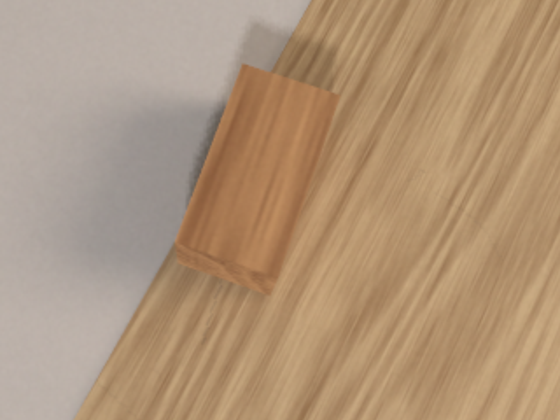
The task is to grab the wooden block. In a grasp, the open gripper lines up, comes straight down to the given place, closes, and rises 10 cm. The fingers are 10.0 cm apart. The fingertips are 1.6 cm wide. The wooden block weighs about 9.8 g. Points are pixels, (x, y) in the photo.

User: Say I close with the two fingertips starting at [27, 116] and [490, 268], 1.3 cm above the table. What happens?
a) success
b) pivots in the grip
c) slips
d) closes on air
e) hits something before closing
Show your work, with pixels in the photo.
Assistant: Way in: clear.
The fingers overlap it by 0.7 cm from their tips.
Width at the pads: 2.0 cm
Once gripped, the pads press on it head-on.
Weight: about 9.8 g
Center of mass: [256, 182], 0.3 cm horizontally from the middle of where it's gripped
The pads can hold that.
Answer: a
